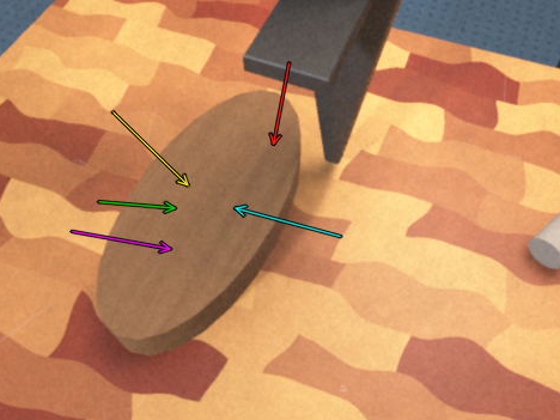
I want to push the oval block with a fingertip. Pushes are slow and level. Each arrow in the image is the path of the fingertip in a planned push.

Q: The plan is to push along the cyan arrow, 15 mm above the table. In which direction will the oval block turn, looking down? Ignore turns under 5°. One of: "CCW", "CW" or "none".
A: none

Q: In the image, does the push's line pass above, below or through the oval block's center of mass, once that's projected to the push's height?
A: Through it

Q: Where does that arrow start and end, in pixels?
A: From [340, 236] to [235, 208]
